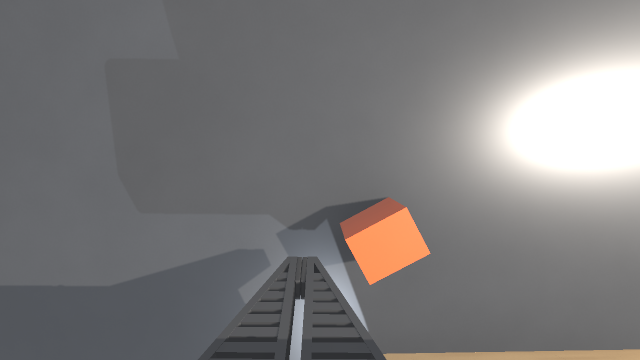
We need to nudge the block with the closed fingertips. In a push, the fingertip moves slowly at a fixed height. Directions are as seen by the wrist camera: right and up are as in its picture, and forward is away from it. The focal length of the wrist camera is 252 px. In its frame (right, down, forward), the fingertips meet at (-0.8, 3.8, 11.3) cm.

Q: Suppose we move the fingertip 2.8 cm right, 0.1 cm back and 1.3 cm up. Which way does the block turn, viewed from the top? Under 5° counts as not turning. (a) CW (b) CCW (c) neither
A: a
